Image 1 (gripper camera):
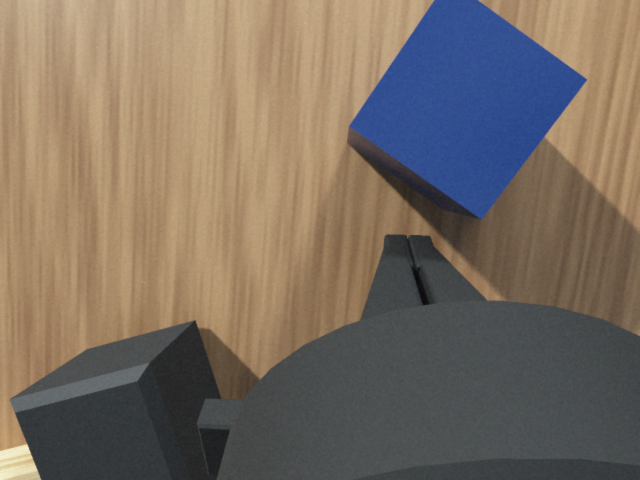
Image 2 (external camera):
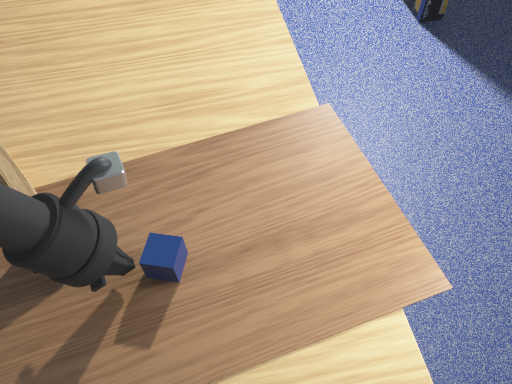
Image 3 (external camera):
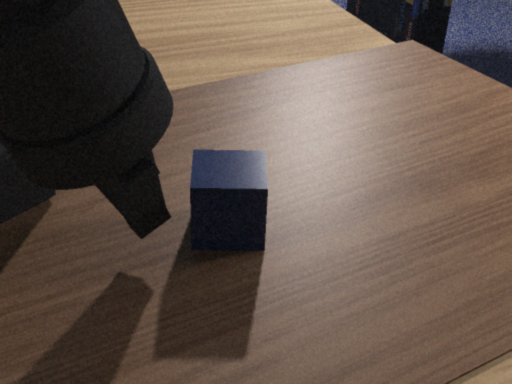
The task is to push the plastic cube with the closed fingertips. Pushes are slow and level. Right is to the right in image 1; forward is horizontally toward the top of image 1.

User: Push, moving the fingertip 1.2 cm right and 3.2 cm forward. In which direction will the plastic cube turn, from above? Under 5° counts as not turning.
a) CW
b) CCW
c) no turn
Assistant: b

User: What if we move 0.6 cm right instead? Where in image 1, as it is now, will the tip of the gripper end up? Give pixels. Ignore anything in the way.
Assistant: (423, 262)

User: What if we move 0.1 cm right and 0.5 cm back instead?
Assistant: (408, 277)

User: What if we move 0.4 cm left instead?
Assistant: (390, 262)
